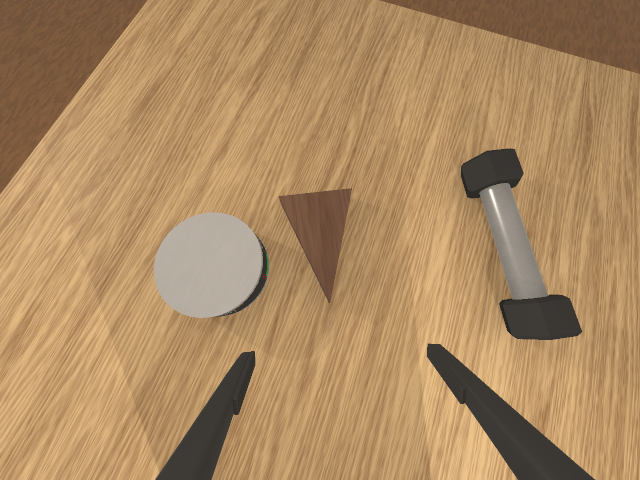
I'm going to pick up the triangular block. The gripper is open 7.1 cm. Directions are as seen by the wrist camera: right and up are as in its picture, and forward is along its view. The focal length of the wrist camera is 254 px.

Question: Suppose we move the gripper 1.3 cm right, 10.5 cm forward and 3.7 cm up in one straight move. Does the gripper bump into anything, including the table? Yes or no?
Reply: No

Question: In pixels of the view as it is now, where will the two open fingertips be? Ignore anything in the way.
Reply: (303, 252) and (388, 250)

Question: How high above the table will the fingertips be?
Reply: 3.2 cm
